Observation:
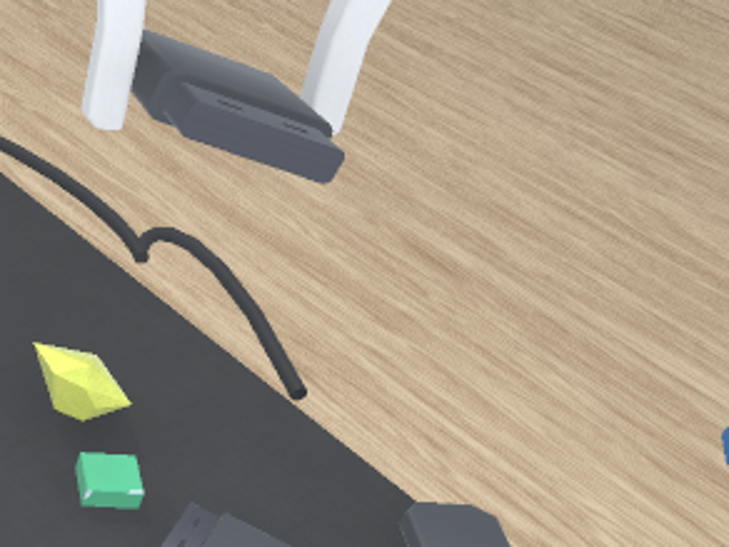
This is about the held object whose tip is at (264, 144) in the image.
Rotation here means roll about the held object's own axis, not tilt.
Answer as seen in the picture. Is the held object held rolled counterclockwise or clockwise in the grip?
clockwise
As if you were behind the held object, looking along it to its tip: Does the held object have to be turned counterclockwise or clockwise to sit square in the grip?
clockwise
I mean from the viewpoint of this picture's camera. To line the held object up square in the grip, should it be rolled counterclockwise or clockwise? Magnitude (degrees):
counterclockwise, 14.7 deg
